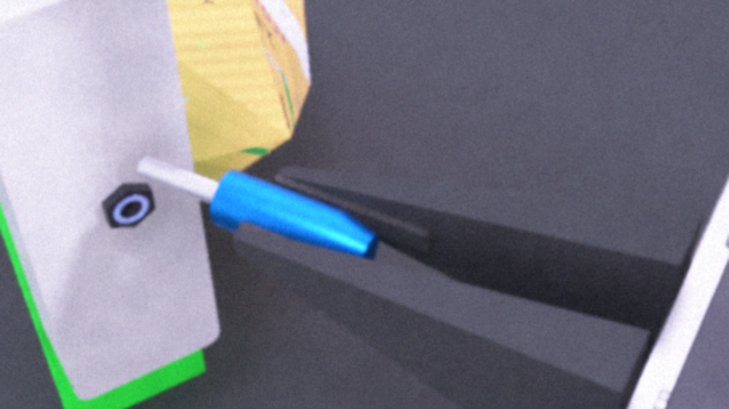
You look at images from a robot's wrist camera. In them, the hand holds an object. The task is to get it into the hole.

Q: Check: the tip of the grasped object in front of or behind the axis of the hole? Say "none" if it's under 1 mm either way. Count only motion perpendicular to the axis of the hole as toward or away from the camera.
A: In front
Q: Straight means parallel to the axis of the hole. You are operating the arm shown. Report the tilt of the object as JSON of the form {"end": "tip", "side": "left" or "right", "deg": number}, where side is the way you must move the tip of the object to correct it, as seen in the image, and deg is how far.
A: {"end": "tip", "side": "right", "deg": 33}
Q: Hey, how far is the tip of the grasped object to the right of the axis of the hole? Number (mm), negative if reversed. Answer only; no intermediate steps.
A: 6
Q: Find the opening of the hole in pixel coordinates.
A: (131, 209)
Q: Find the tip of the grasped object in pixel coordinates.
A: (141, 165)
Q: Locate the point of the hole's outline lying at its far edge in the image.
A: (135, 216)
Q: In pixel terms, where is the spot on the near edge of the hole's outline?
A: (127, 202)
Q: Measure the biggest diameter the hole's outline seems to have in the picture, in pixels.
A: 25
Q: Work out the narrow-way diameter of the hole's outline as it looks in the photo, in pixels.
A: 15
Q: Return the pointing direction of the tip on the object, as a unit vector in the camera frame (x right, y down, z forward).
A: [-0.87, -0.33, 0.37]
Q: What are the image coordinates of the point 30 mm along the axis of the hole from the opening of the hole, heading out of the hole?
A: (198, 324)
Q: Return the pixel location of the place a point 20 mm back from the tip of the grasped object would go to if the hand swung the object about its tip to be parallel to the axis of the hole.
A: (187, 240)
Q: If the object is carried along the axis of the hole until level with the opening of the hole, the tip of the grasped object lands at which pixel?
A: (139, 161)
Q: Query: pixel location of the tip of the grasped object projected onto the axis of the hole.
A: (133, 212)
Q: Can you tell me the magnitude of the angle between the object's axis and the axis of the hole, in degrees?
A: 33
